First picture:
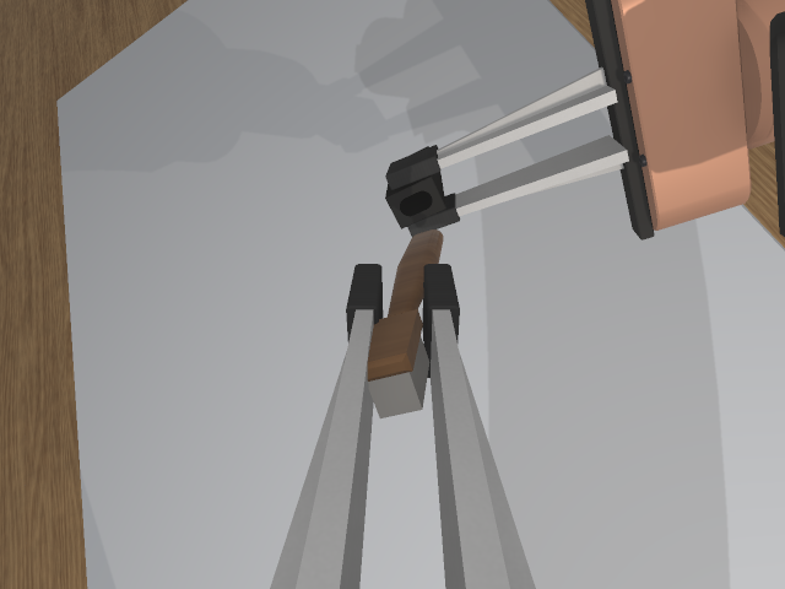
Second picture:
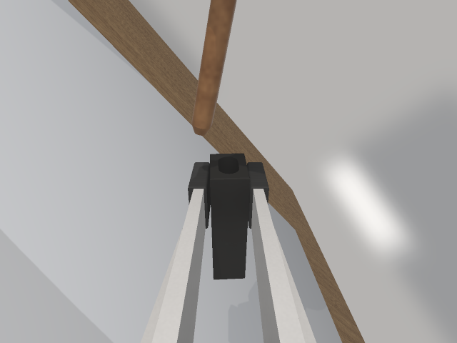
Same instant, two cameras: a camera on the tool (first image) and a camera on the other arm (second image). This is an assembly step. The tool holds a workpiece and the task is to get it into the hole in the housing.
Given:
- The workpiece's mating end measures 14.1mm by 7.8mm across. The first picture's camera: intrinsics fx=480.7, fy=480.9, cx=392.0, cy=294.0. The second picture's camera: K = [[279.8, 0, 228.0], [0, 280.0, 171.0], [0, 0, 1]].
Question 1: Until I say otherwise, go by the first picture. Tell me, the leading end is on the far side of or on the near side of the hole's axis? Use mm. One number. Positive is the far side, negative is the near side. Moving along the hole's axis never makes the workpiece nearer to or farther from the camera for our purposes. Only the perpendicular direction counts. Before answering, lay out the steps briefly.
The first picture: leading end at [427, 238], hole at [415, 203]
The second picture: leading end at [200, 131], hole at [228, 164]
Let g be the gap along the axis, d the offset away from the first picture's camera, and s the offset to the right in the first picture
s ≈ 4.8 mm
In the first picture it looks 14.7 mm out along the axis: 0.32 g + 0.95 d - 0.03 s = 14.7
In the second picture it looks 13.6 mm out along the axis: 0.87 g + 0.17 d - 0.46 s = 13.6
Solving: g = 16.2 mm, d = 10.2 mm
So: 10.2

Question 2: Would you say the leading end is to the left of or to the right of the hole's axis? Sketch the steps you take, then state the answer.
Leading end at [427, 238], hole at [415, 203]
Gap along the axis ≈ 16.0 mm
Pushed straight in, it lands at [427, 225]
Its miss has a component of 10.6 px right
Scale that way ≈ 2.21 px/mm
Offset = 10.6 / 2.21 = 4.8 mm
So: right

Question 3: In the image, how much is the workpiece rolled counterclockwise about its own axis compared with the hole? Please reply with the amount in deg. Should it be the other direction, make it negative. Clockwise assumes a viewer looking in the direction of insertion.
-7

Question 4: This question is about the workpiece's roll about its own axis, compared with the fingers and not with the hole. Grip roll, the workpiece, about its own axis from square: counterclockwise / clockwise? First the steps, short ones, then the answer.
Across its leading end, its midline runs from [418, 241] to [437, 235]
Square in the fingers, that would run from [417, 238] to [437, 238]
So it's rolled about 18° counterclockwise
So: counterclockwise

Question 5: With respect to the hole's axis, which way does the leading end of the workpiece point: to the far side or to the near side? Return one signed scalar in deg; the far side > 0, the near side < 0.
11

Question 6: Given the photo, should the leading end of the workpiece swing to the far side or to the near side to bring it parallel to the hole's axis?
near side

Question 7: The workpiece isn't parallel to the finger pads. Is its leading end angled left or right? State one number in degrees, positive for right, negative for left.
7
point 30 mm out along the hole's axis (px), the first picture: [415, 228]
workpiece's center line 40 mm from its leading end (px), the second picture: [220, 22]
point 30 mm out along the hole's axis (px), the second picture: [228, 96]
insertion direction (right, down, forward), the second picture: [0.00, 0.86, 0.51]
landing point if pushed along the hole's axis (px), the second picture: [202, 165]

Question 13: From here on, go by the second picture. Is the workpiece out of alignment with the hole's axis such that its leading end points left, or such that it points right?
left
